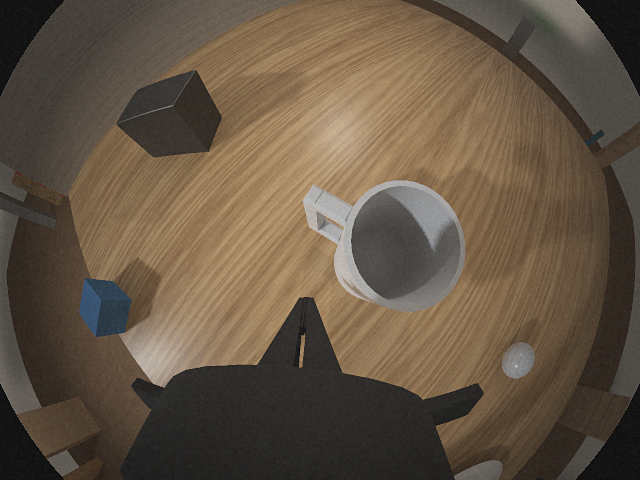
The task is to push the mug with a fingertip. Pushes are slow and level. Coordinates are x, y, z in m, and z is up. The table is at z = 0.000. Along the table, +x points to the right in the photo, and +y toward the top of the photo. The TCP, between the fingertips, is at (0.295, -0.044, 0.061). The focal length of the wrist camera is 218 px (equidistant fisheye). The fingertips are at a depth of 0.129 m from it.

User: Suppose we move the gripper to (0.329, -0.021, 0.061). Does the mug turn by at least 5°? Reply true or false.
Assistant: false

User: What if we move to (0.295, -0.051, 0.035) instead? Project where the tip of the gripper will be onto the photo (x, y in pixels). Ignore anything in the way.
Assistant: (309, 306)

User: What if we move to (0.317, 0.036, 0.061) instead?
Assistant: (341, 179)

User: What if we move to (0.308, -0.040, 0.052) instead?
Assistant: (327, 293)

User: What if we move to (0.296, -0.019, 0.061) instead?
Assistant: (309, 260)

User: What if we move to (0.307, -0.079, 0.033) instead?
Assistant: (326, 343)

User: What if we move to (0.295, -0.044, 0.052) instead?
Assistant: (307, 299)
